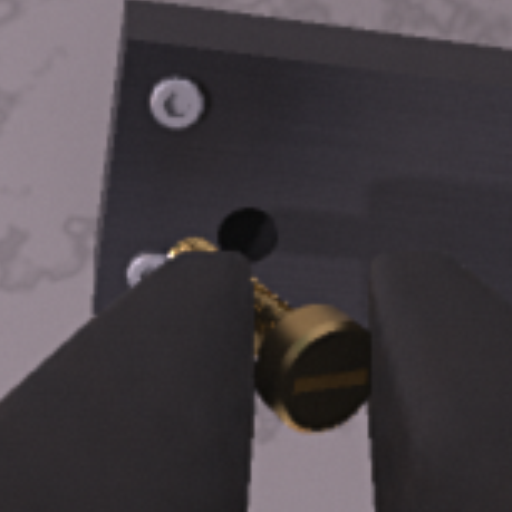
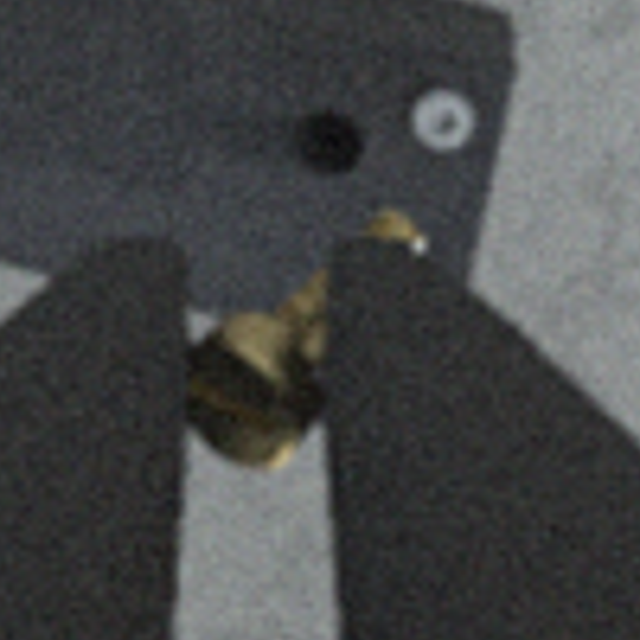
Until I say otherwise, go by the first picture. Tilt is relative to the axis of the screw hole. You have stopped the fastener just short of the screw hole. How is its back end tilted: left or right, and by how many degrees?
Right, 22°
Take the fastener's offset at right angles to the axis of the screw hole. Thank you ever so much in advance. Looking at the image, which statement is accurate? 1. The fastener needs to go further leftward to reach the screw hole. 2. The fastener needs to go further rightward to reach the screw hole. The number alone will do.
2
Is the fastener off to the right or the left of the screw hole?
It's off to the left.
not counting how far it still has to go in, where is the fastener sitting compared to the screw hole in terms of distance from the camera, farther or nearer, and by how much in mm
nearer, 3.9 mm
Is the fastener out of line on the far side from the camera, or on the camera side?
On the camera side, 3.9 mm.
